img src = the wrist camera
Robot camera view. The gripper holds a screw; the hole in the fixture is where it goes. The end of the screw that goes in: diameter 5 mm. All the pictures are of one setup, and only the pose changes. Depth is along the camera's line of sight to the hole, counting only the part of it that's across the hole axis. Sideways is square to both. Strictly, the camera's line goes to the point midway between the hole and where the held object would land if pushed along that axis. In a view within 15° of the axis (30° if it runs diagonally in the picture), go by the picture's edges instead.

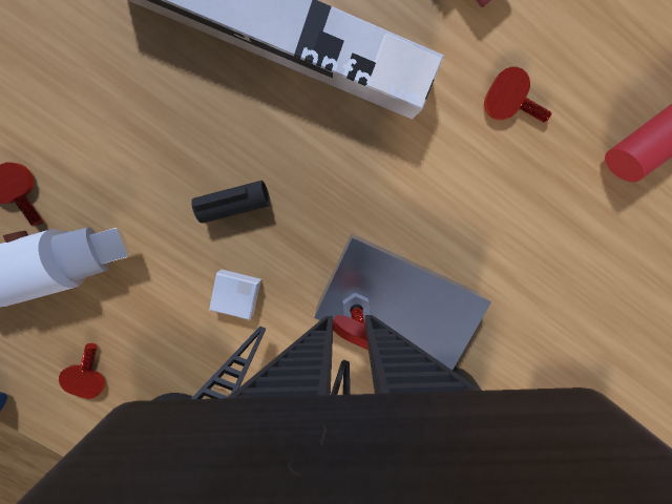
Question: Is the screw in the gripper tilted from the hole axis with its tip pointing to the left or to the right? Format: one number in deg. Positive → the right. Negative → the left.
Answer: 0.0
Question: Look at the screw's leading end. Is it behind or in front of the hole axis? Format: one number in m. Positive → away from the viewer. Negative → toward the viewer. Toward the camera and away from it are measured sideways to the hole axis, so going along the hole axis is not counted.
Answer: 0.0000
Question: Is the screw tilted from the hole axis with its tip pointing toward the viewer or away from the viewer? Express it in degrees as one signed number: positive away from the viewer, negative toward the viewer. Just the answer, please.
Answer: 0.0
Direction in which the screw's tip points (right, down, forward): [0.00, -0.19, 0.98]

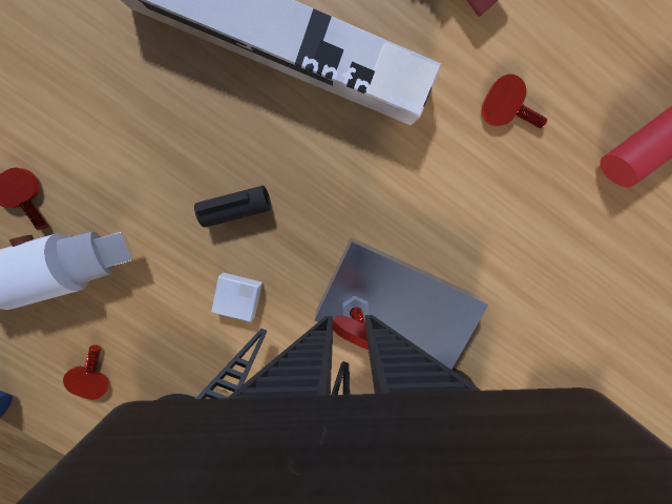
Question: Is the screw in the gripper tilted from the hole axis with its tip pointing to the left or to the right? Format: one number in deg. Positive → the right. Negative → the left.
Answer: 0.0
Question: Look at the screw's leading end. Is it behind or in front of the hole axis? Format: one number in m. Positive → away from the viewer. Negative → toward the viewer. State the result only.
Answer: -0.0021
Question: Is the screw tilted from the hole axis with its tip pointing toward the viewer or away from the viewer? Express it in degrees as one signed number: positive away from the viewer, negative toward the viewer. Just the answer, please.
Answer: 0.0
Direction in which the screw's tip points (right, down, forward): [0.00, -0.19, 0.98]

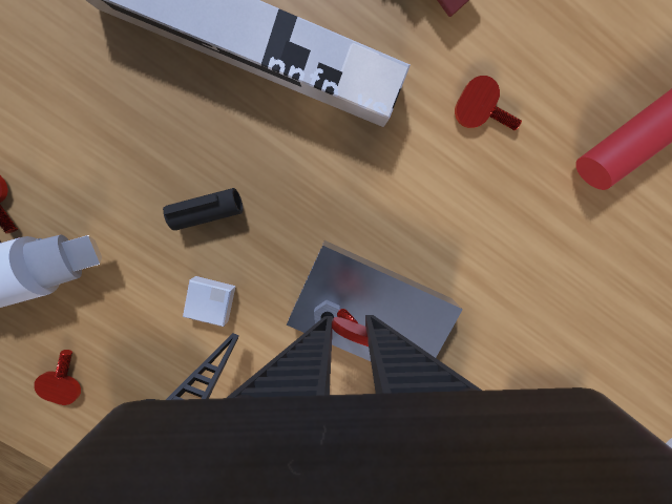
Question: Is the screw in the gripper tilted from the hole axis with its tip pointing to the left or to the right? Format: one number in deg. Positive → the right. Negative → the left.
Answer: -16.1
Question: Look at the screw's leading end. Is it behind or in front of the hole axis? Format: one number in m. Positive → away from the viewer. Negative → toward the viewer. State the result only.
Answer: -0.0032
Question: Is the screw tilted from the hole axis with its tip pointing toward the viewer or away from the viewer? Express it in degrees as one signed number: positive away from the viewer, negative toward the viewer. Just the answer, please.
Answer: 1.5
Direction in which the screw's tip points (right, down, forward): [-0.28, -0.17, 0.95]

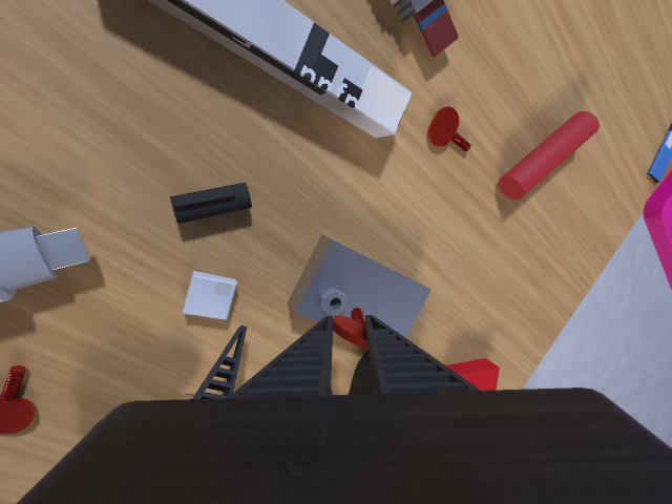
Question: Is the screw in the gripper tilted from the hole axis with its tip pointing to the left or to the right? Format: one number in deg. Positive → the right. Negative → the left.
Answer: 21.8
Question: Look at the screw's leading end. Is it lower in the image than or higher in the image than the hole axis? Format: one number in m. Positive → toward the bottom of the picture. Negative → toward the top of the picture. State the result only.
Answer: -0.0045
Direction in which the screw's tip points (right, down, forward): [0.00, -0.19, 0.98]

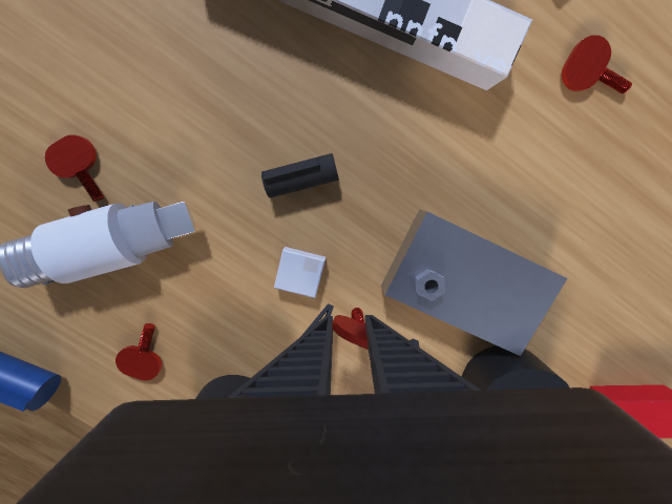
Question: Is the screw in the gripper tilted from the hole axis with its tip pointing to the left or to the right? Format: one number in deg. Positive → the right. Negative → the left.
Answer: 0.0
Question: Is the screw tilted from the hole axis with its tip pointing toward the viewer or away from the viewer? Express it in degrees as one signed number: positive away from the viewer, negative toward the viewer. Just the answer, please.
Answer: 0.0
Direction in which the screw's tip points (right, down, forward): [0.00, -0.19, 0.98]

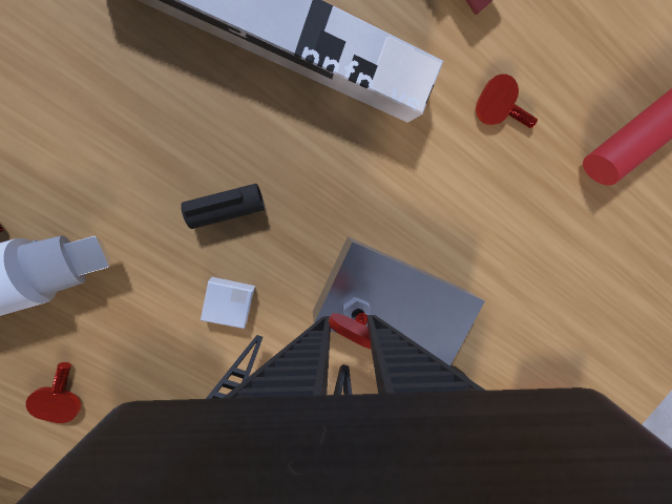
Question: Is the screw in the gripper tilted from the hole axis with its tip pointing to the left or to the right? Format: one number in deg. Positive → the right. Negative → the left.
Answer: 11.1
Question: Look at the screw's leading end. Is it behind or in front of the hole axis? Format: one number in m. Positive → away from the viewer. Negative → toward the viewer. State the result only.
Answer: 0.0011
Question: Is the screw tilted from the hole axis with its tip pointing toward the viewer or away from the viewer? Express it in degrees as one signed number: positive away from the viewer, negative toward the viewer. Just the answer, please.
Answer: 15.2
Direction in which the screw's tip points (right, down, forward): [0.17, -0.04, 0.98]
